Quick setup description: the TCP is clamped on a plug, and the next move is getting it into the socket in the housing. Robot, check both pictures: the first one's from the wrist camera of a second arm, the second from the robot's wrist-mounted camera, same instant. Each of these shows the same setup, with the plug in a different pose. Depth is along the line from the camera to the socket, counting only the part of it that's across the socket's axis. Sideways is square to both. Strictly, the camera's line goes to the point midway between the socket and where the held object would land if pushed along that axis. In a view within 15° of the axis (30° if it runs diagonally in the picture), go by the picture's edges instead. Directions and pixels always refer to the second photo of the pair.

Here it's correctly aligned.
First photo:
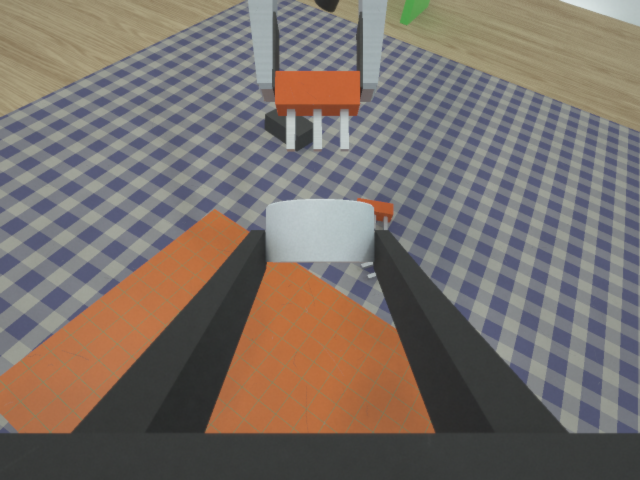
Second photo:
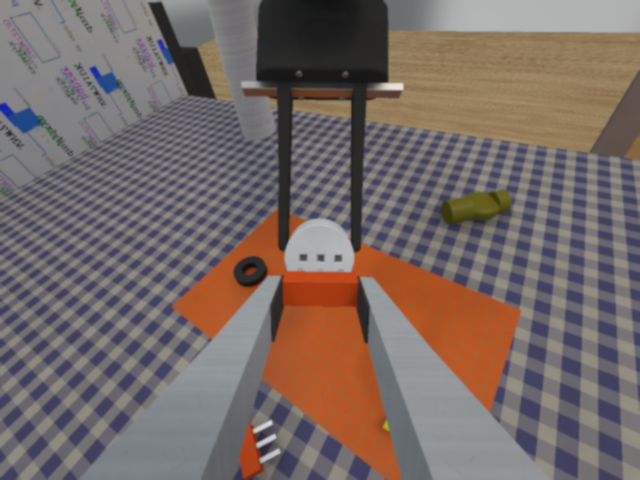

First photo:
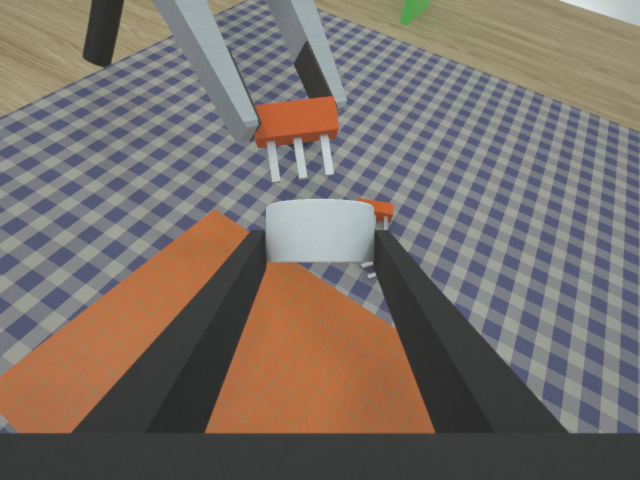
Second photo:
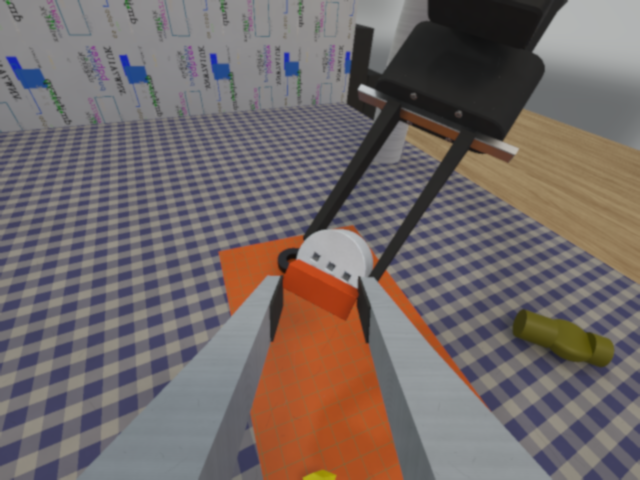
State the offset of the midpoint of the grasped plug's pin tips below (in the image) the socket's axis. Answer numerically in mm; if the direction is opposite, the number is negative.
+5.9

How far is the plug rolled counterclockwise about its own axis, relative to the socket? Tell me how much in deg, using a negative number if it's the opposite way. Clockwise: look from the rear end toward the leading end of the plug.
+4

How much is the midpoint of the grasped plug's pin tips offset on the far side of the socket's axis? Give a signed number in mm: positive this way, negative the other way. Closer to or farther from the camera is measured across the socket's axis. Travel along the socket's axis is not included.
-3.0

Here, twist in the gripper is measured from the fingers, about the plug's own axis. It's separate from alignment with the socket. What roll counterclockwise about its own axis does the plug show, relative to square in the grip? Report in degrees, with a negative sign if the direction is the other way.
-23

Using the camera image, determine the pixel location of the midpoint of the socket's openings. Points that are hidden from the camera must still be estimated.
(330, 267)
